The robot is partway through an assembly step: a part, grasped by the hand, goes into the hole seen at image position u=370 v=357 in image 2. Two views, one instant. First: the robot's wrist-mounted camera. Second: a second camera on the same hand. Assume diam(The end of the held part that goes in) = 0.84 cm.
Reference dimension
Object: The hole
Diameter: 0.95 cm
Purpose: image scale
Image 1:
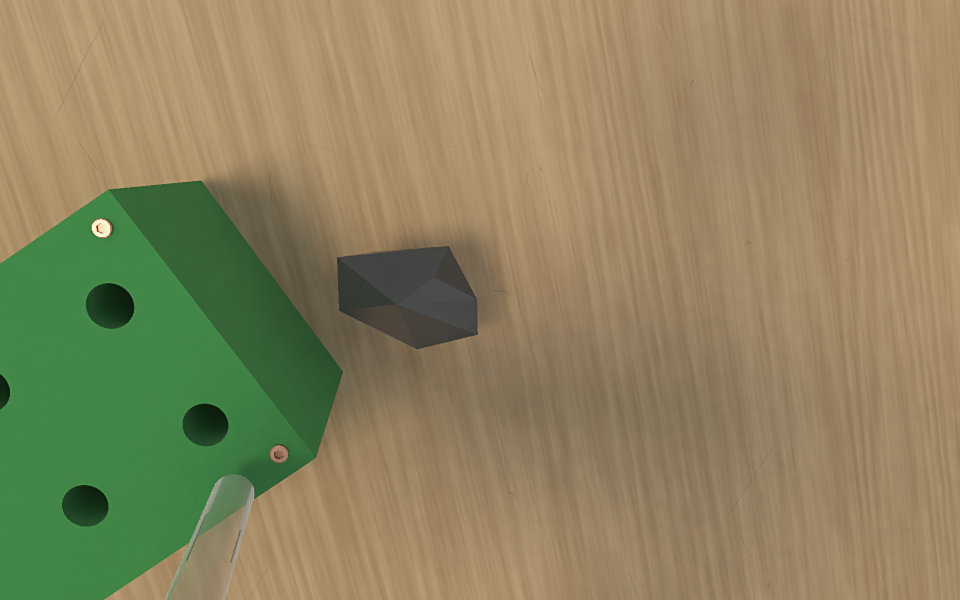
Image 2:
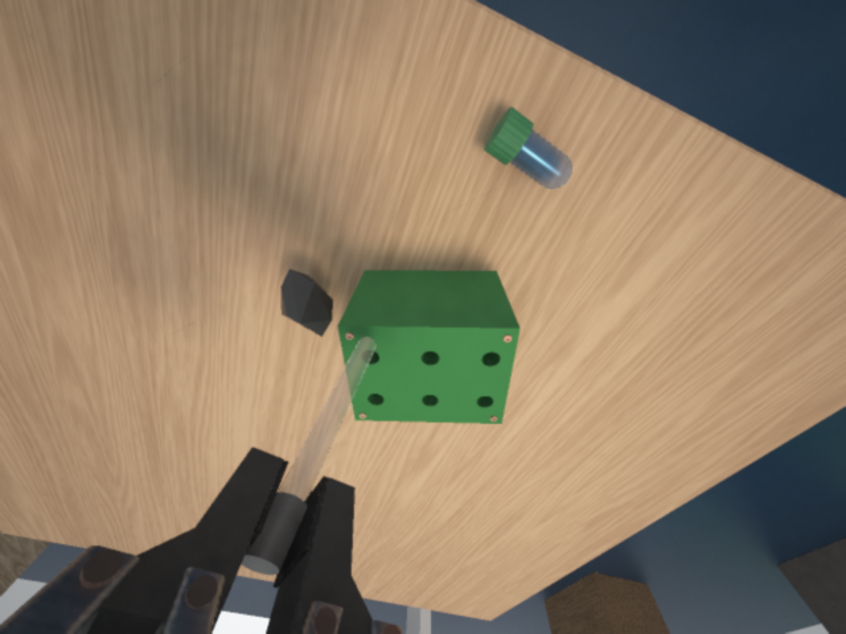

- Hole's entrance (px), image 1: (205, 425)
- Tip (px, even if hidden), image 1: (233, 492)
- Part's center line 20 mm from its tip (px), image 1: (219, 533)
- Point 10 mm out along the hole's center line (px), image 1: (192, 442)
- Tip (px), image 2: (367, 343)
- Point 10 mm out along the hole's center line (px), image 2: (366, 370)
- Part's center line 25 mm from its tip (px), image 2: (350, 379)
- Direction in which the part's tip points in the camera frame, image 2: [0.14, -0.52, 0.84]
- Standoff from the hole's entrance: 6.6 mm
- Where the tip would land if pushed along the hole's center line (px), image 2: (370, 335)
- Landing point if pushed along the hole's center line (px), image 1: (240, 478)
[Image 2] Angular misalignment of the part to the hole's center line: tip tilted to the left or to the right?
Right
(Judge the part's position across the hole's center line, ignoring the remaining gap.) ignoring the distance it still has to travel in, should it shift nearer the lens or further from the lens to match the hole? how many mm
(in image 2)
further from the lens, 13.7 mm
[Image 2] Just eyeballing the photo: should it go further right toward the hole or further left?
It should go further right.
